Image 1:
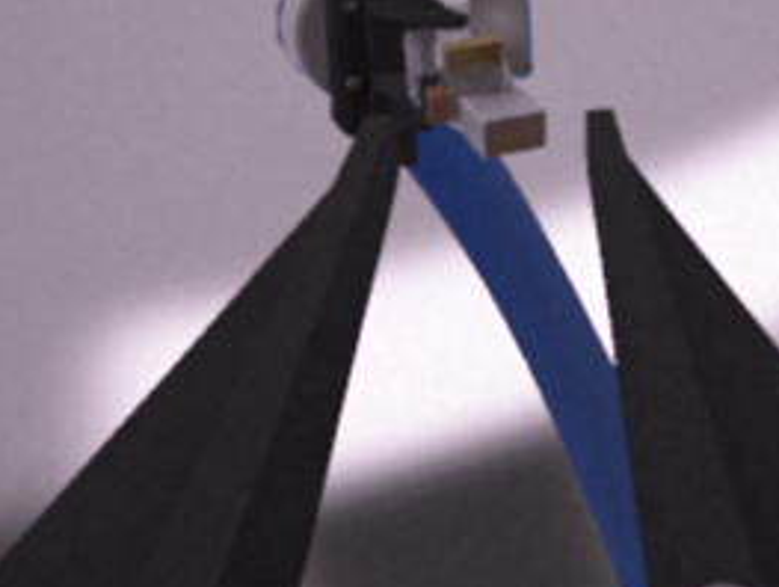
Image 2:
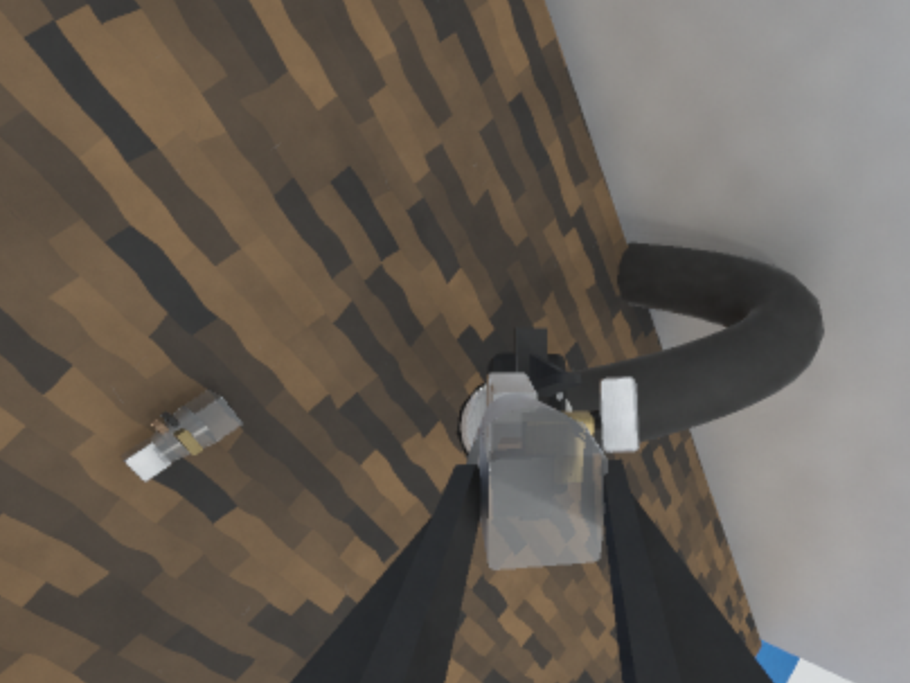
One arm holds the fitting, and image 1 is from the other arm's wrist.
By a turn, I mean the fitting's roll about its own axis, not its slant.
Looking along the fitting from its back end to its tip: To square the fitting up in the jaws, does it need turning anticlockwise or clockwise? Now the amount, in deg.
5° anticlockwise
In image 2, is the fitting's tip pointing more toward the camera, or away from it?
Away
